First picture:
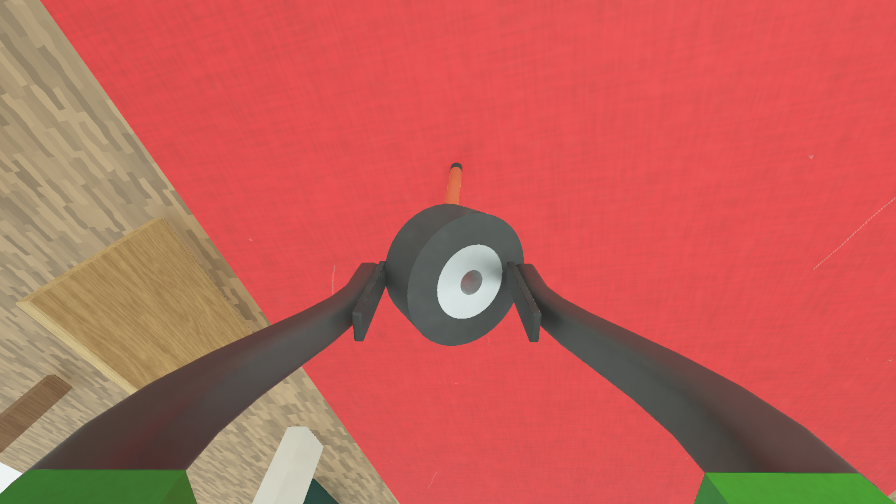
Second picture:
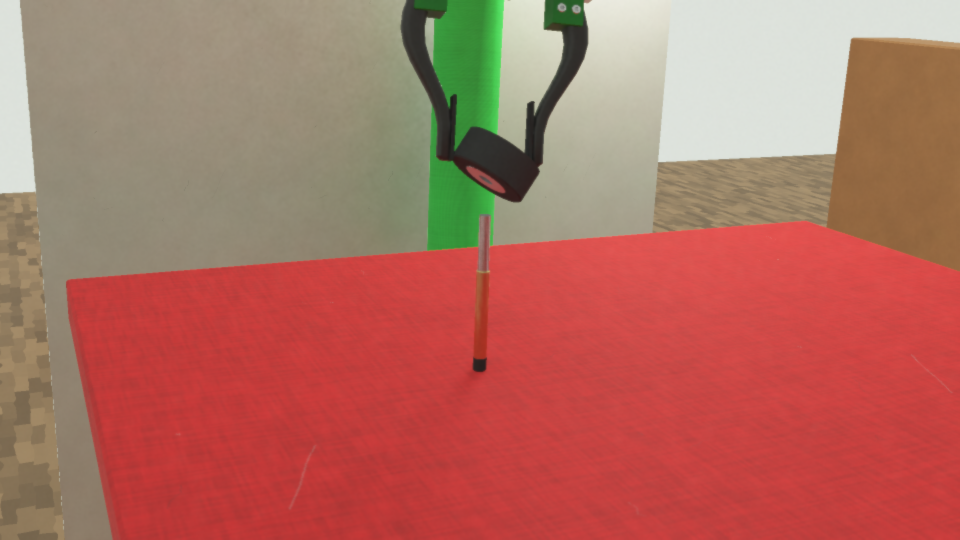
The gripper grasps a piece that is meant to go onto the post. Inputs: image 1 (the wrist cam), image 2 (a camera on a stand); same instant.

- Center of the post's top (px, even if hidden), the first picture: (444, 245)
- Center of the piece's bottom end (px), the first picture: (441, 264)
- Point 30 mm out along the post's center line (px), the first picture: (437, 295)
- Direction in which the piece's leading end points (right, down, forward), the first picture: [-0.51, -0.28, 0.81]
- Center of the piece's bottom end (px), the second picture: (485, 179)
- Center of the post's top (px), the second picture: (485, 215)
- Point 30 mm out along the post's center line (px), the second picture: (487, 158)
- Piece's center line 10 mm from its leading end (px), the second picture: (495, 164)
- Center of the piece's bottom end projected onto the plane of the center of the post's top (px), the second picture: (484, 213)
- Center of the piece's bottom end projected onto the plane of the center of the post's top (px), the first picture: (446, 237)
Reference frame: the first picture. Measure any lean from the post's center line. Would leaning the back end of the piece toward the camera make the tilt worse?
Yes
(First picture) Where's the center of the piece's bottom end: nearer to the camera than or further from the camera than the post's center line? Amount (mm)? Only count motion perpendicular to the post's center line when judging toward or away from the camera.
4.3 mm nearer
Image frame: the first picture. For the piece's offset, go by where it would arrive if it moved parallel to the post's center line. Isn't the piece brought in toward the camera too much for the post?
Yes
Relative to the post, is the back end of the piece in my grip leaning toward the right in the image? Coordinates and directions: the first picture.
Yes
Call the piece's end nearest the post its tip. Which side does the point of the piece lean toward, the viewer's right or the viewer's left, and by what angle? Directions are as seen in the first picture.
The viewer's left, 33°
